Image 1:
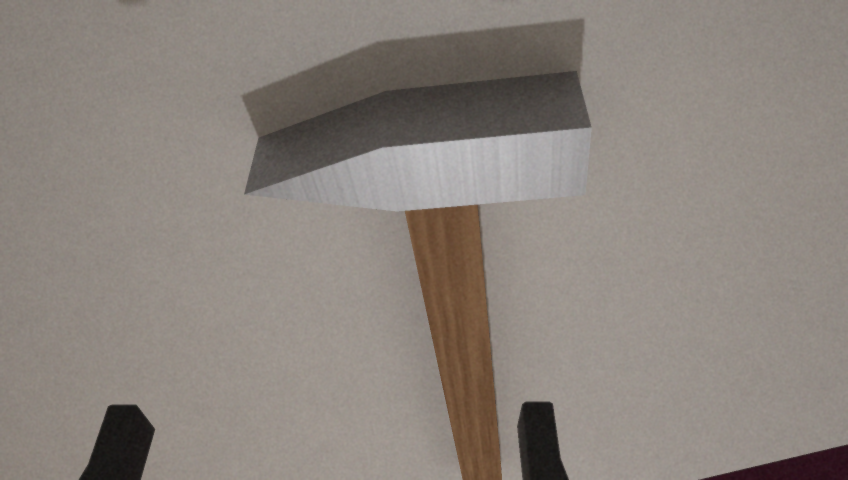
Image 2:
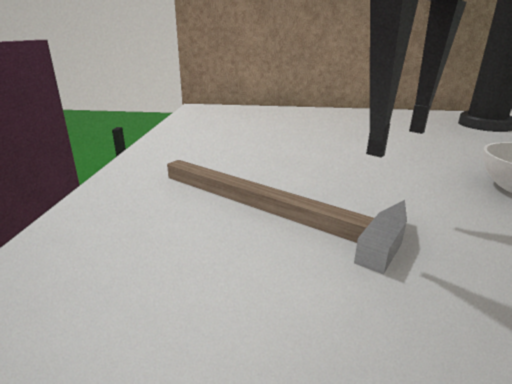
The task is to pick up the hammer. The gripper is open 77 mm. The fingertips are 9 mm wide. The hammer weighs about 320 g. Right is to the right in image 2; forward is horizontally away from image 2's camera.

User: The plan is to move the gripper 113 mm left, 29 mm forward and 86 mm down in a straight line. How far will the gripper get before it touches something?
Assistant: About 136 mm
